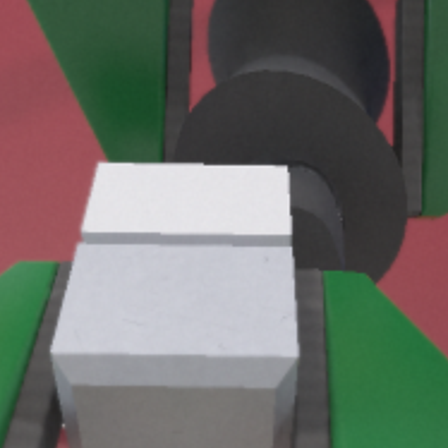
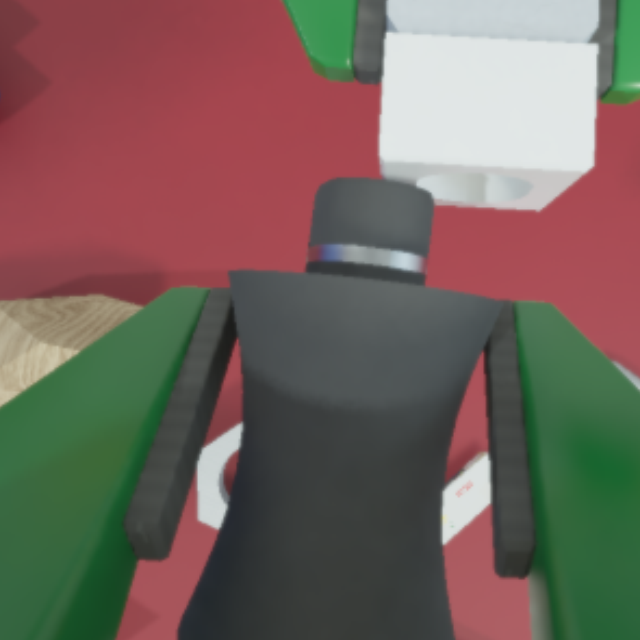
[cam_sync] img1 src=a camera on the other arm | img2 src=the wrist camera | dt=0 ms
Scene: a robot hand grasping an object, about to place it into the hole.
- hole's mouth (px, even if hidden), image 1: (196, 249)
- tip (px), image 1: (288, 257)
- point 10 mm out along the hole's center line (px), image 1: (201, 186)
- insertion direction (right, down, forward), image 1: [-0.01, 0.64, -0.77]
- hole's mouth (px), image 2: (473, 189)
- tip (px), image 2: (374, 191)
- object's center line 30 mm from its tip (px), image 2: (331, 529)
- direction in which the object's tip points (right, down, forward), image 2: [0.12, -0.99, 0.08]
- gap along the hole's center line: 0 mm
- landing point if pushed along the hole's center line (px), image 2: (374, 186)
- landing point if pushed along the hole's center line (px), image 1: (288, 260)
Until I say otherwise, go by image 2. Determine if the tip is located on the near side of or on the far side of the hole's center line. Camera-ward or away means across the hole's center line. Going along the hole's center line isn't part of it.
far side
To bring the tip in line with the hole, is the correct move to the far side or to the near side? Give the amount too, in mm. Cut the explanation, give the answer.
near side, 1 mm
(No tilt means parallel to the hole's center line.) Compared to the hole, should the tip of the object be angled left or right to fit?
Left.
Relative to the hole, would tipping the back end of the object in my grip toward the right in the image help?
Yes
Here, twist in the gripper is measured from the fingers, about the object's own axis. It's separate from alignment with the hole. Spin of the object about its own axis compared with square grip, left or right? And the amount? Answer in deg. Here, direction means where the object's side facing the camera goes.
right, 22°
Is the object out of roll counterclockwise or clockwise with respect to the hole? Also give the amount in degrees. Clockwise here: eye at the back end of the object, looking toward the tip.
clockwise, 20°
